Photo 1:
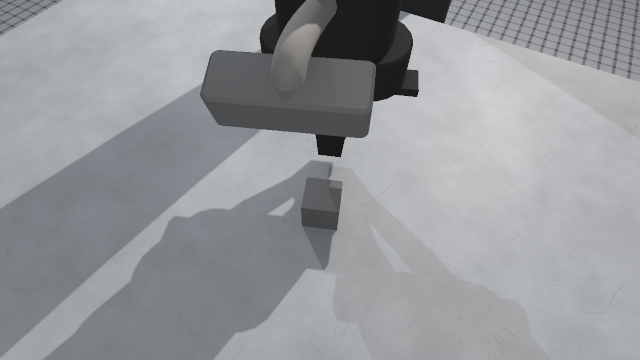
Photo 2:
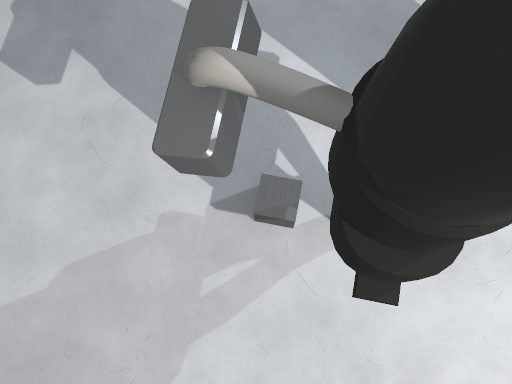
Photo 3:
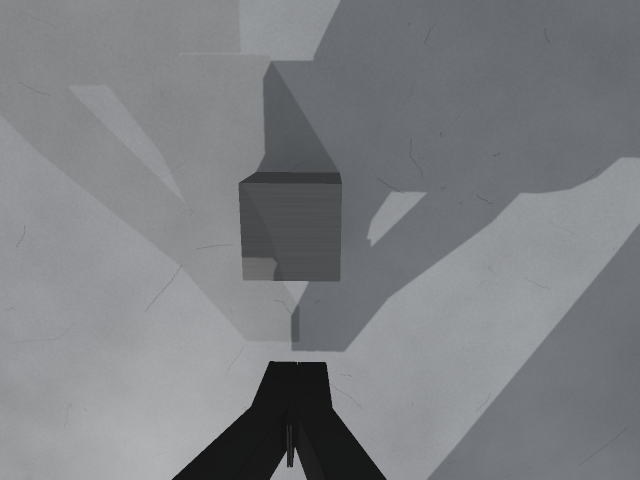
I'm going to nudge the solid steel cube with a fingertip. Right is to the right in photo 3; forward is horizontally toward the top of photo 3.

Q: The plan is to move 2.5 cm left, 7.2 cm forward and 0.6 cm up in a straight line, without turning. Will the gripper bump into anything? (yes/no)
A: yes
